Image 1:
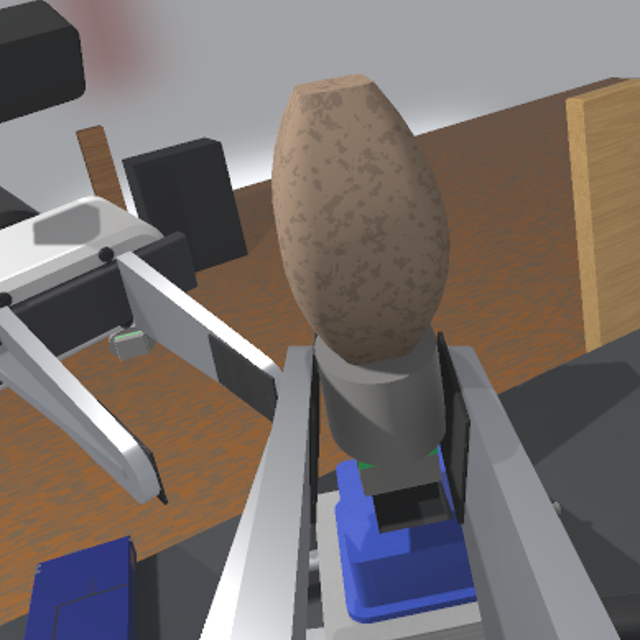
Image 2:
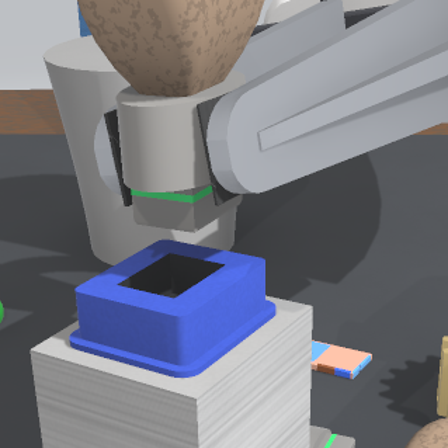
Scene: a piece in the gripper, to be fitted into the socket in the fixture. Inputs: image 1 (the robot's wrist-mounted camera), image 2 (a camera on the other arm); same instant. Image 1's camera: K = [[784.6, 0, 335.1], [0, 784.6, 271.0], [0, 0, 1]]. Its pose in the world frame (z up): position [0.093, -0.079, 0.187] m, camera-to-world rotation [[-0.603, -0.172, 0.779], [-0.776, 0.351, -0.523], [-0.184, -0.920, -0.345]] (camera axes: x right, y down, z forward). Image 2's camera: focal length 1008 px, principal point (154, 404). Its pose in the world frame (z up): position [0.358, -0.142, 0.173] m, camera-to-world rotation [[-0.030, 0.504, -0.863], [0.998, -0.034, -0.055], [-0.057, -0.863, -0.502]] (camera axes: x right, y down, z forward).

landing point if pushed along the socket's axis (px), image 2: (191, 268)
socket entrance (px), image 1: (408, 495)
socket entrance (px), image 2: (171, 274)
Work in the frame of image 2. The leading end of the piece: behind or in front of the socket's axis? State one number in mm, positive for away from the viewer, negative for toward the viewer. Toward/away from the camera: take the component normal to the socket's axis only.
2.5
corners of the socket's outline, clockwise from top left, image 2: (116, 284), (169, 252), (226, 264), (174, 298)
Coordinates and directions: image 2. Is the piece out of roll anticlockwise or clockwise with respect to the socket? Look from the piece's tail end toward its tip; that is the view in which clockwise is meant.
anticlockwise
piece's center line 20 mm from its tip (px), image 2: (182, 100)
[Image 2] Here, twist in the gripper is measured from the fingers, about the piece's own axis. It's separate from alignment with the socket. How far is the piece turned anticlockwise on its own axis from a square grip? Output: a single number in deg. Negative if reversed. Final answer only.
7
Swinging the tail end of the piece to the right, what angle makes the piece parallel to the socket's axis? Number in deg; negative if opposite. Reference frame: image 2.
1
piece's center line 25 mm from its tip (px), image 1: (371, 326)
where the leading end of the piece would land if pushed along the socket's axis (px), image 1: (403, 511)
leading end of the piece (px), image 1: (393, 460)
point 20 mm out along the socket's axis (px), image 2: (166, 167)
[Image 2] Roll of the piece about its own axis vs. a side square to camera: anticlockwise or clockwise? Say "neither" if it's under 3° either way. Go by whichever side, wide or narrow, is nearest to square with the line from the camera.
clockwise
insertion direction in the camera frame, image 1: [0.18, 0.92, 0.35]
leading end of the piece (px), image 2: (189, 214)
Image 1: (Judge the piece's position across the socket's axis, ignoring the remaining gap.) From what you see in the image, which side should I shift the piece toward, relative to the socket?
The right
